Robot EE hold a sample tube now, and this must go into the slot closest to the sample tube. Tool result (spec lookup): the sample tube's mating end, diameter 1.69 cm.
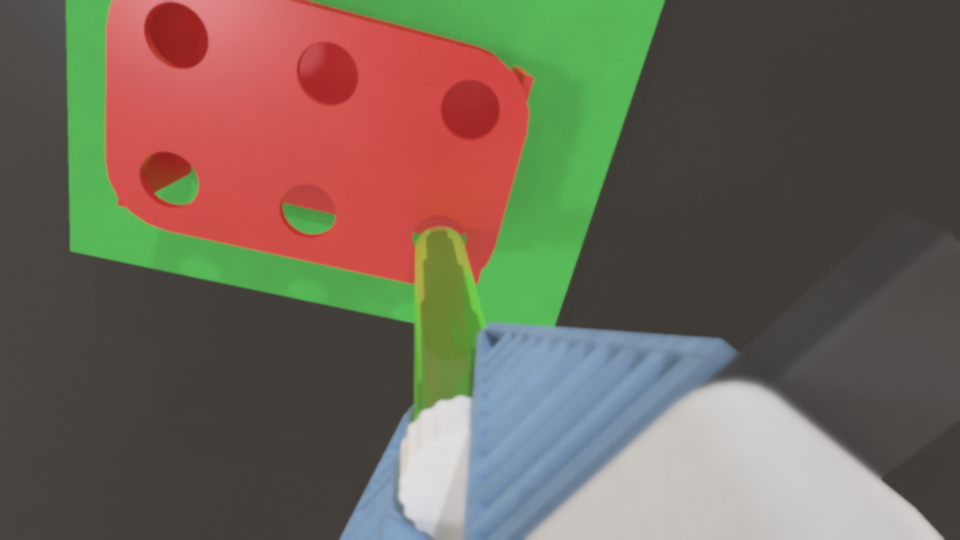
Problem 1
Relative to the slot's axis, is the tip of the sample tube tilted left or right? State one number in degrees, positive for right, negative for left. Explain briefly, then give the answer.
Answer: Tip at [439, 249]
50 mm back along its center line: [447, 307]
If it were straight, that would be at [432, 317]
The difference has a component of 14.0 px right
At about 3.85 px/mm, that's 14.0 / 3.85 = 3.6 mm
Its back end leans asin(3.6 / 50) = 4° that way, so its tip points left
=> -4

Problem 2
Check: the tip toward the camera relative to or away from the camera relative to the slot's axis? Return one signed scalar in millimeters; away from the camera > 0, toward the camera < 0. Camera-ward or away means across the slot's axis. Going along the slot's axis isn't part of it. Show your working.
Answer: Tip at [439, 249], slot at [439, 241]
Gap along the axis ≈ 1.8 mm
Pushed straight in, it lands at [440, 247]
Its miss has a component of 5.9 px away from the camera
Scale that way ≈ 2.73 px/mm
Offset = 5.9 / 2.73 = 2.2 mm
=> 2.2

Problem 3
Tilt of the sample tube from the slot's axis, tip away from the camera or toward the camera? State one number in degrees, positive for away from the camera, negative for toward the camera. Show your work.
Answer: If it were straight, the sample tube would be seen about 21° from end-on
It's seen about 18° from end-on
Its back end leans 21 - 18 = 3° toward the camera, so its tip points away from the camera
=> 3
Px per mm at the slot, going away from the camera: 2.7
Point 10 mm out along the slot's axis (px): [437, 251]
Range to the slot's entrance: 19.9 cm
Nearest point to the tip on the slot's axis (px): [438, 243]
